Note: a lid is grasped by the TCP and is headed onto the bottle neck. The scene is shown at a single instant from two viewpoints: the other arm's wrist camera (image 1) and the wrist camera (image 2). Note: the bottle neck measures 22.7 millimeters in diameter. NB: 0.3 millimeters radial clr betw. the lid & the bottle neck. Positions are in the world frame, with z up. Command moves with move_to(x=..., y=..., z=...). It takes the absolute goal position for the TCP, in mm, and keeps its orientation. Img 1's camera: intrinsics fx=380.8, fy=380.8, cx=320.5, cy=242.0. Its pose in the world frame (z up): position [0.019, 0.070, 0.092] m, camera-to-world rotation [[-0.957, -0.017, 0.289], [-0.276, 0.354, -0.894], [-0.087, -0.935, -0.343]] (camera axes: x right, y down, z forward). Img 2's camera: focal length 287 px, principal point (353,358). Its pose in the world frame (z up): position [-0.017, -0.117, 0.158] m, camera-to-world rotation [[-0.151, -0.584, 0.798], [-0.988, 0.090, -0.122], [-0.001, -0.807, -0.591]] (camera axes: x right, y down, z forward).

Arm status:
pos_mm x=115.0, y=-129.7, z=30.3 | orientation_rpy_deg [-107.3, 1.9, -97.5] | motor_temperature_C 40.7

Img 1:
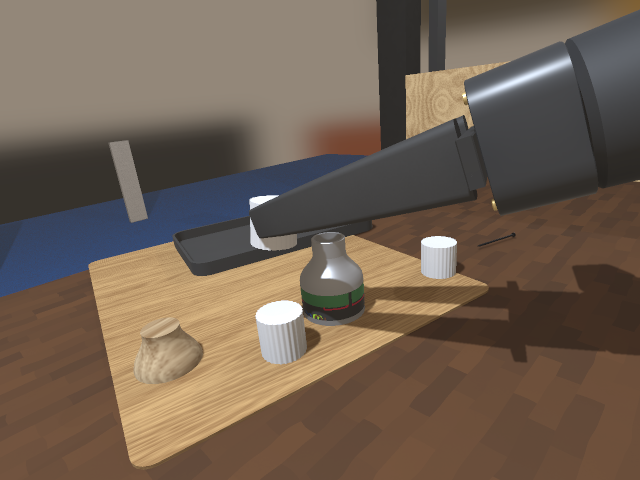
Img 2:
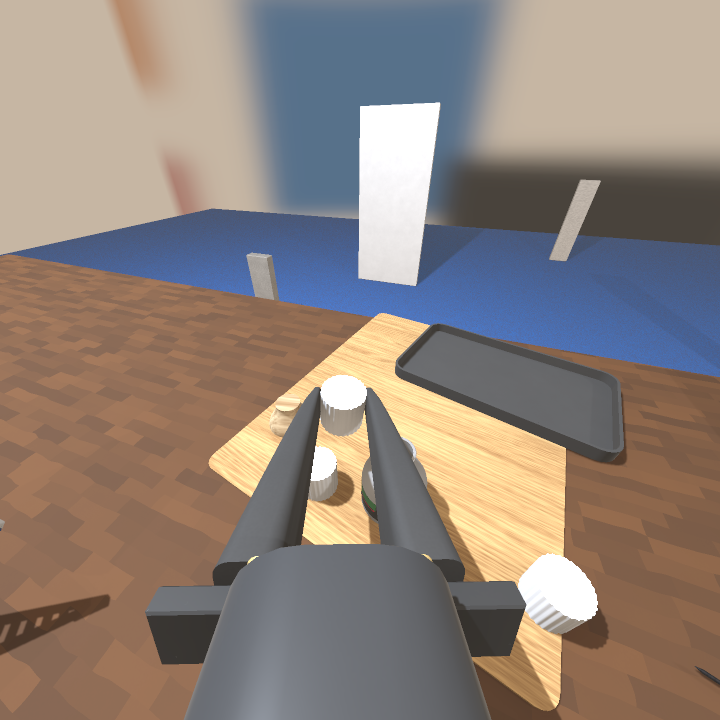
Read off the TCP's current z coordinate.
30.3
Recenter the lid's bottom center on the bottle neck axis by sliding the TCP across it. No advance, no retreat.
move_to(x=90.5, y=-162.0, z=30.3)
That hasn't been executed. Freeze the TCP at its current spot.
move_to(x=115.0, y=-129.7, z=30.3)
